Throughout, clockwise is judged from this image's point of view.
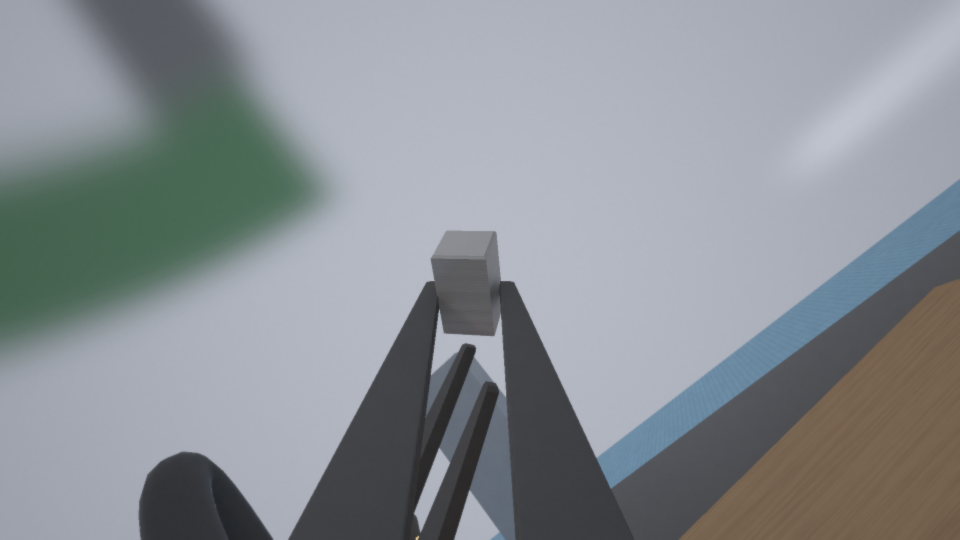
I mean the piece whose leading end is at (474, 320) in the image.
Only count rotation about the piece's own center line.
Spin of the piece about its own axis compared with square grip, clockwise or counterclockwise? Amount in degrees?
clockwise, 12°
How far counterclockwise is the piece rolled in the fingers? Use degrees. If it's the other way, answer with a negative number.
-12
